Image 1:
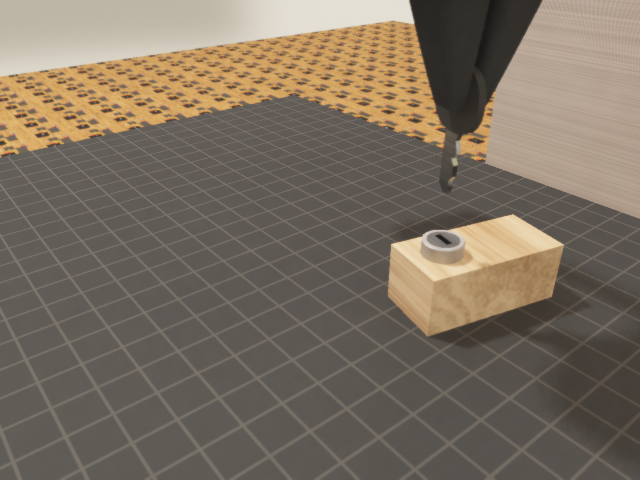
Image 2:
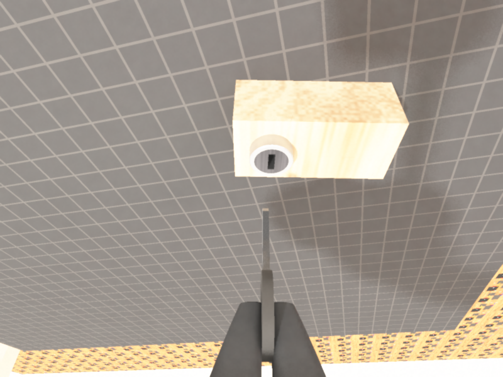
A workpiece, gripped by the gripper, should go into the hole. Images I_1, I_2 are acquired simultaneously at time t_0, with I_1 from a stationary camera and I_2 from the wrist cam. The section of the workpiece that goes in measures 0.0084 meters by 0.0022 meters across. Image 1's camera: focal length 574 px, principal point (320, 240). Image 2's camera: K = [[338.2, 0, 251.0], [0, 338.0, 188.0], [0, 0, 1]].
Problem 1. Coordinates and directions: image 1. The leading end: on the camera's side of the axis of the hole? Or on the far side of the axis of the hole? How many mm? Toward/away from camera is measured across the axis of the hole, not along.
3 mm to the camera's side
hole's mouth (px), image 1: (443, 239)
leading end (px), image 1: (446, 192)
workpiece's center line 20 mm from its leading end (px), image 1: (452, 145)
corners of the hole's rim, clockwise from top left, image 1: (434, 235), (439, 234), (452, 243), (446, 245)
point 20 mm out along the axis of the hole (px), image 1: (448, 196)
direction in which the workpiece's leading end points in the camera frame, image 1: [-0.01, 0.86, 0.52]
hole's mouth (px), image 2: (271, 161)
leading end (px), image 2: (265, 210)
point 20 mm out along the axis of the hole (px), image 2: (272, 200)
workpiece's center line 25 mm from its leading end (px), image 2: (266, 273)
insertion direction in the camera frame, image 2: [0.02, -0.77, 0.63]
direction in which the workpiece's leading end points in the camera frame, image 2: [0.01, -0.79, 0.61]
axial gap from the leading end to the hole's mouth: 23 mm
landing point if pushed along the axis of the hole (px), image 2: (264, 164)
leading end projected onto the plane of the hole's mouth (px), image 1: (440, 242)
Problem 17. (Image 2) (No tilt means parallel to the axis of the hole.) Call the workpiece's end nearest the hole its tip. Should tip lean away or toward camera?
away
